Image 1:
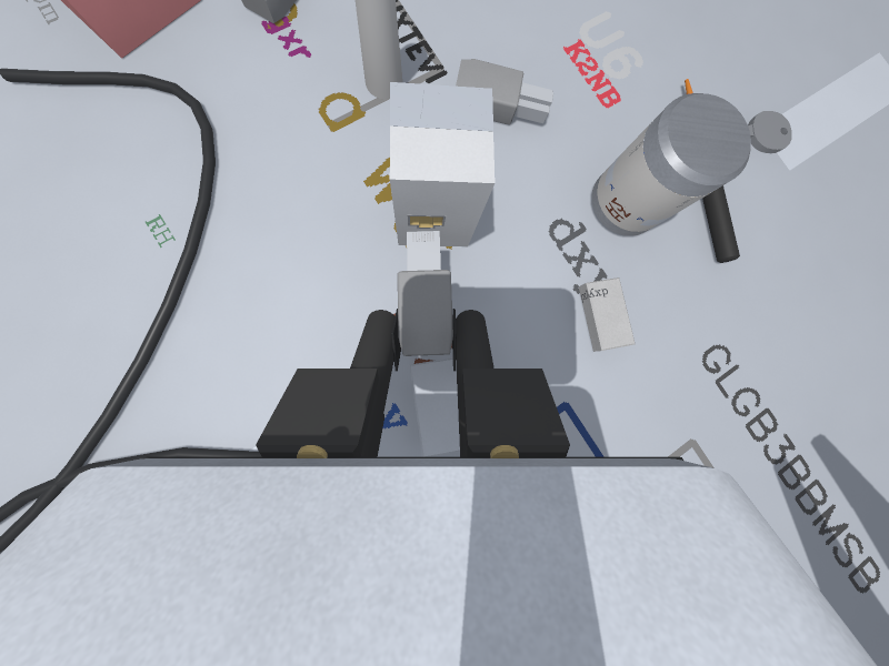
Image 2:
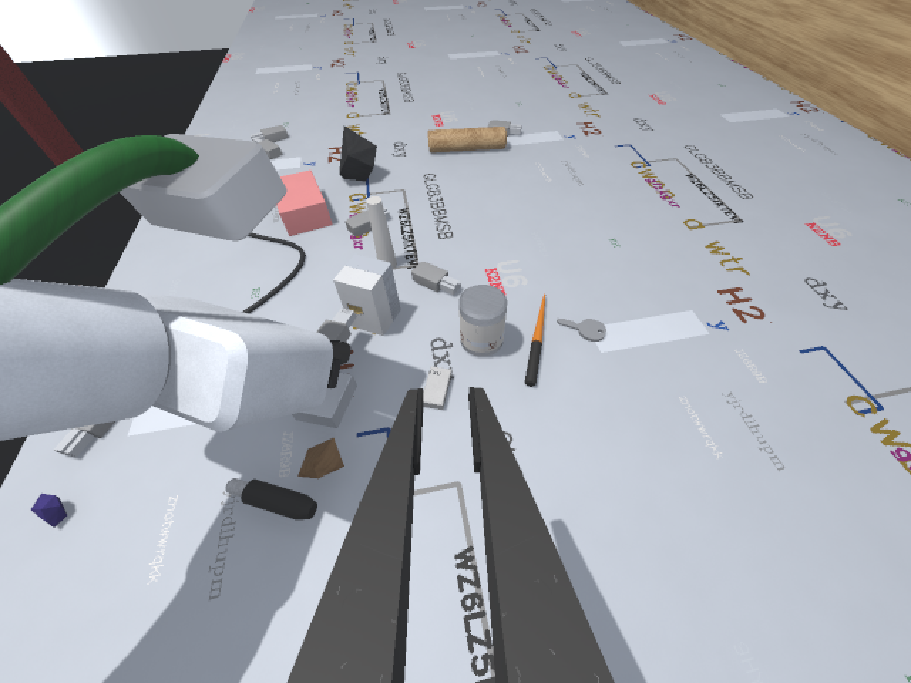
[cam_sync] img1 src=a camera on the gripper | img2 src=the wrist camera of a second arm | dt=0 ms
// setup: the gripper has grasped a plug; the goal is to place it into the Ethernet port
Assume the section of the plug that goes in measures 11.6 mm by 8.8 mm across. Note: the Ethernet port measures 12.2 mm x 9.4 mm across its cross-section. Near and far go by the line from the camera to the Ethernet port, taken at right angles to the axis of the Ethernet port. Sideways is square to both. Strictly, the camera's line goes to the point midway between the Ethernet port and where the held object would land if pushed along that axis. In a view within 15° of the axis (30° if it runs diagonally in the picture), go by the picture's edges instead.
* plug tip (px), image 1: (423, 234)
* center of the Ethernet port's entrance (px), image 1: (426, 220)
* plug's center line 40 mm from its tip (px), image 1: (426, 344)
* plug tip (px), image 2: (349, 312)
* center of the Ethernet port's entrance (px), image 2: (355, 308)
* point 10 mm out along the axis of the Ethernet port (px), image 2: (348, 318)
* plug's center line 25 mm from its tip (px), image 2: (331, 336)
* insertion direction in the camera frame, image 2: [0.35, -0.74, 0.58]
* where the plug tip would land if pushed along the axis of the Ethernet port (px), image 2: (353, 306)
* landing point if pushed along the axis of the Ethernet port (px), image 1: (423, 218)
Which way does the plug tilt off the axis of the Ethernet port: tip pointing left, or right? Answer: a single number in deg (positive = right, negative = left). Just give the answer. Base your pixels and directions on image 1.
-1
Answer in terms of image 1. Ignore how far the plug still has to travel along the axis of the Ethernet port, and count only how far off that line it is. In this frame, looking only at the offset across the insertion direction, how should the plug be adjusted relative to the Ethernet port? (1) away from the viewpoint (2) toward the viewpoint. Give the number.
1
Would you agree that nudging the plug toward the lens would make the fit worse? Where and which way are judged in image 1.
Yes
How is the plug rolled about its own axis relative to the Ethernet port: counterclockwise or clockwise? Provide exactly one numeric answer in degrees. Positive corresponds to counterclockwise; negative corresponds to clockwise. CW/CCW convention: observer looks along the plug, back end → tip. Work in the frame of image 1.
+5
